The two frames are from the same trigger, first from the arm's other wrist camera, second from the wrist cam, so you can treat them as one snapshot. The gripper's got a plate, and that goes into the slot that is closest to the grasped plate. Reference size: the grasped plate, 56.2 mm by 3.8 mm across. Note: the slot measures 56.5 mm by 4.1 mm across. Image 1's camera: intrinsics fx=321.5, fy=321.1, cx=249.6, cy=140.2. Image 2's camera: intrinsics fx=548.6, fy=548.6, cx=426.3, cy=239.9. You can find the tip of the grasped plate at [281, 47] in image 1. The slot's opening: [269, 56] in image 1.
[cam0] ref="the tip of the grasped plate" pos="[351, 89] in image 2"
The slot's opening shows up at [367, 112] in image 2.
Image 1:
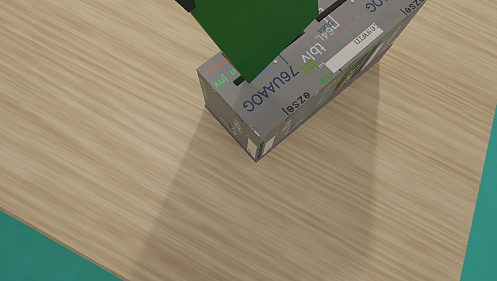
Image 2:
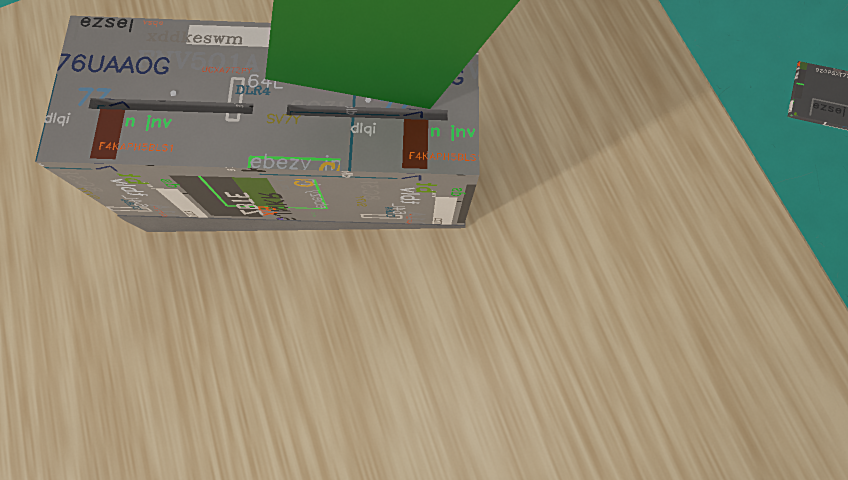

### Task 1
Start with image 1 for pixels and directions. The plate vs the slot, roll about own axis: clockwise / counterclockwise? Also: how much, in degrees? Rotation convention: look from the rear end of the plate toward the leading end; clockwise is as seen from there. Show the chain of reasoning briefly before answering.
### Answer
Across its leading end, its midline runs from [247, 82] to [316, 13]
Matched to the slot, that would run from [247, 82] to [316, 13]
So it's rolled about 0°
Answer: 0 deg

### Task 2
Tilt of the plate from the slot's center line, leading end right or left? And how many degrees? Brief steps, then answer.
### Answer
Leading end at [281, 47]
30 mm back along its center line: [271, 22]
If it were straight, that would be at [289, 14]
The difference has a component of 15.3 px left
At about 2.02 px/mm, that's 15.3 / 2.02 = 7.6 mm
Its rear end leans asin(7.6 / 30) = 15° that way, so its leading end points right
Answer: right, 15 deg

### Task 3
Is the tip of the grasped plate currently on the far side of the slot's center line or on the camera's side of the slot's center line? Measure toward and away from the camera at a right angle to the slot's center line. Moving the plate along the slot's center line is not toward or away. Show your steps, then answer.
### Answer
Image 1: leading end at [281, 47], slot at [269, 56]
Image 2: leading end at [351, 89], slot at [367, 112]
Let g be the gap along the axis, d the offset away from image 1's camera, and s the offset to the right in image 1
s ≈ 5.8 mm
In image 1 it looks 5.8 mm out along the axis: 0.52 g + 0.85 d - 0.02 s = 5.8
In image 2 it looks 8.0 mm out along the axis: 0.5 g - 0.4 d + 0.77 s = 8.0
Solving: g = 8.5 mm, d = 1.8 mm
Answer: far side

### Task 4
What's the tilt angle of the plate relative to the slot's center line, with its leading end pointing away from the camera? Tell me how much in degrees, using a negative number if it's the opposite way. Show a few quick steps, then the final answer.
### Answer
Leading end at [281, 47]
30 mm back along its center line: [271, 22]
If it were straight, that would be at [289, 14]
The difference has a component of 9.3 px towards the camera
At about 1.71 px/mm, that's 9.3 / 1.71 = 5.4 mm
Its rear end leans asin(5.4 / 30) = 10° that way, so its leading end points away from the camera
Answer: +10
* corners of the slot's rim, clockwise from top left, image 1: [232, 81], [300, 28], [305, 32], [237, 86]
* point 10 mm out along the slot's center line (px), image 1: [271, 47]
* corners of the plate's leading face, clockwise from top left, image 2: [266, 68], [430, 99], [429, 109], [265, 79]
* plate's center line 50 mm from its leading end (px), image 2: [390, 5]
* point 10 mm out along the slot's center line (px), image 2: [365, 97]
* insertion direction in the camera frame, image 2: [-0.03, 0.28, 0.96]
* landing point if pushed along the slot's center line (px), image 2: [354, 103]
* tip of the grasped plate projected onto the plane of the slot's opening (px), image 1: [279, 55]

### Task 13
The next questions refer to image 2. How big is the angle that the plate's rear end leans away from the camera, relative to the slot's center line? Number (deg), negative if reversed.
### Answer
-9

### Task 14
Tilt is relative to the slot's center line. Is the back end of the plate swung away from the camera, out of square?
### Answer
No
